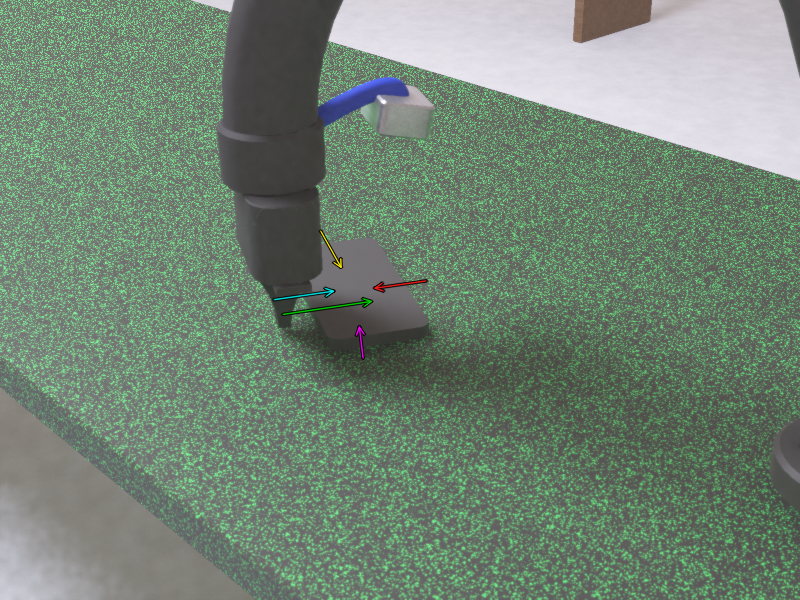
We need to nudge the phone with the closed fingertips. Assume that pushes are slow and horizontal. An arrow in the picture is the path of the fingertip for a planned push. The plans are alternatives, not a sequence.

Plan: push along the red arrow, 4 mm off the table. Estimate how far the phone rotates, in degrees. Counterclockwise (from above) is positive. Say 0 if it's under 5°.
0

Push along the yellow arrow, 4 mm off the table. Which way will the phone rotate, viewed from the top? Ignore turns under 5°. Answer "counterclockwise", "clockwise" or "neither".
neither

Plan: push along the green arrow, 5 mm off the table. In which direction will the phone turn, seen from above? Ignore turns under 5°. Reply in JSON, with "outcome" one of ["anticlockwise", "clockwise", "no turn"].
{"outcome": "anticlockwise"}
